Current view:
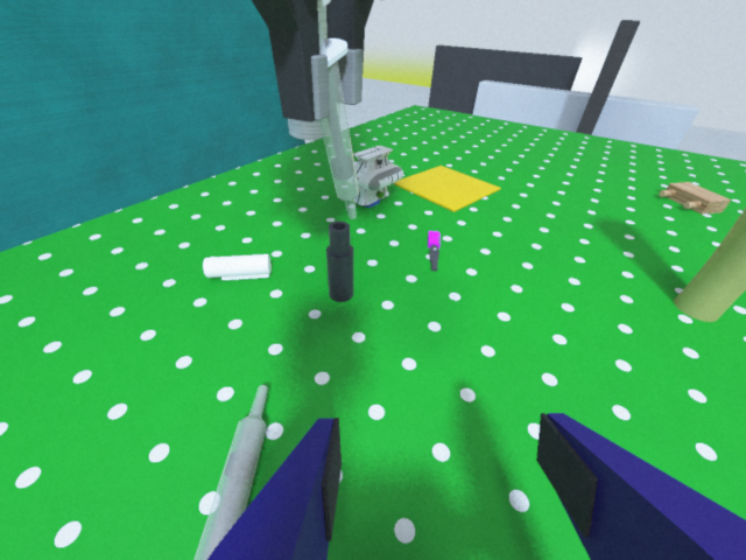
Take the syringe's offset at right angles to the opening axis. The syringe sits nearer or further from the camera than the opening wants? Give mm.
Further, 4 mm.
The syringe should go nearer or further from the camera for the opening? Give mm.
Nearer, 4 mm.
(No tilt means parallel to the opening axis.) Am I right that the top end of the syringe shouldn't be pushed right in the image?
No
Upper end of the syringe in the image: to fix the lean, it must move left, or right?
right
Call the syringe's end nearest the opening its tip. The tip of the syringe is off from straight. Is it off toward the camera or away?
away
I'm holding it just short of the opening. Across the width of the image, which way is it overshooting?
To the right.
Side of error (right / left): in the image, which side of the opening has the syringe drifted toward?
Right
